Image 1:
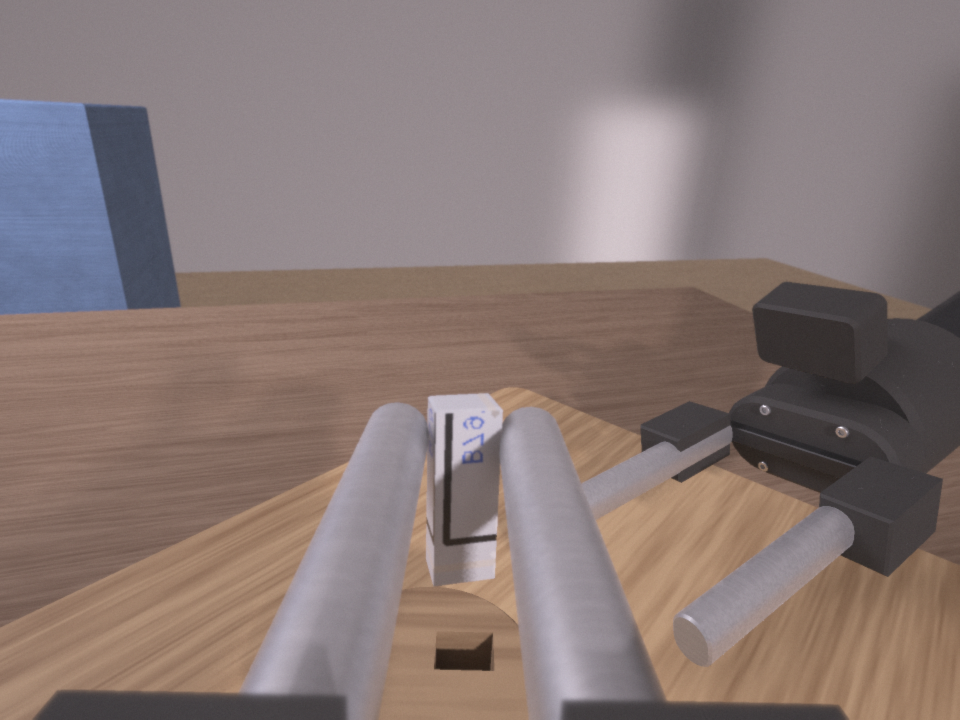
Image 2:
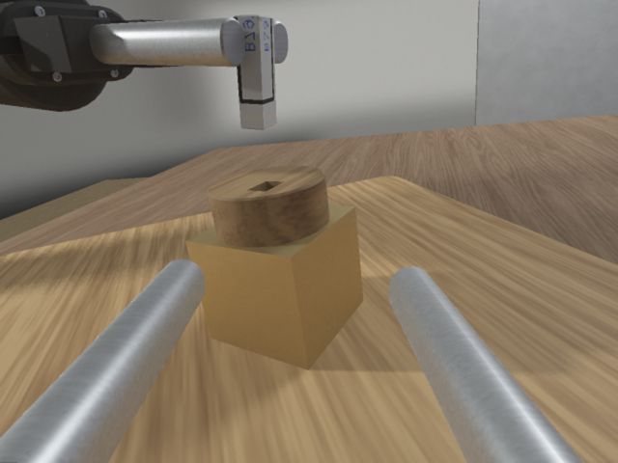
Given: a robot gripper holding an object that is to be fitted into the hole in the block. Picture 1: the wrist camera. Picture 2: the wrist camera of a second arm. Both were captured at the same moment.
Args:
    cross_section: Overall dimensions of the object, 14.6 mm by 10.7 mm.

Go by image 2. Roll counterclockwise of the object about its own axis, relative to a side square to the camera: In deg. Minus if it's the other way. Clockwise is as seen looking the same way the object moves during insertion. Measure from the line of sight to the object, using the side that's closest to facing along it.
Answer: -24

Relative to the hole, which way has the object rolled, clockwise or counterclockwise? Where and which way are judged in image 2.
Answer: counterclockwise

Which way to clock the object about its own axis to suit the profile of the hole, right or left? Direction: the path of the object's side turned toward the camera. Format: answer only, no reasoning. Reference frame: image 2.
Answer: left

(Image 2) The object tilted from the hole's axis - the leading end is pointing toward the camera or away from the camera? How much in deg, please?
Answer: away, 5°

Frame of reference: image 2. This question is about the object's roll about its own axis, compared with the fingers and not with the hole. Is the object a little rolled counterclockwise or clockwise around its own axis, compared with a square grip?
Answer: counterclockwise

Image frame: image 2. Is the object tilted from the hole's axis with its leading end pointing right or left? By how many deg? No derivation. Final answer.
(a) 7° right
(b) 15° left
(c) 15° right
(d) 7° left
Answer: d

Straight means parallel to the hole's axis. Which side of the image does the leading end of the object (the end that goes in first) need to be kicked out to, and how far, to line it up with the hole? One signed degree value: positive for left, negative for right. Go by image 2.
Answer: -7°

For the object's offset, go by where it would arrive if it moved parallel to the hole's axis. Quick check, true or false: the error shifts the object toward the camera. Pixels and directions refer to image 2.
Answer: False
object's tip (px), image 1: (459, 570)
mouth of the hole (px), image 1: (464, 650)
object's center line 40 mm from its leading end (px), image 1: (464, 413)
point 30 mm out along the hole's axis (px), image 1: (469, 560)
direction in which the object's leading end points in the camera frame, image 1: [-0.04, 0.97, 0.25]
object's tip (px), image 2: (259, 126)
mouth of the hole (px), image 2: (266, 186)
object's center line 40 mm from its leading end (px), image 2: (254, 24)
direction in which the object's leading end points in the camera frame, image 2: [-0.01, 0.90, 0.44]
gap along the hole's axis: 26.8 mm
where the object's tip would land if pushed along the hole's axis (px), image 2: (269, 184)
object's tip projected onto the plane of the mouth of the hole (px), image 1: (456, 649)
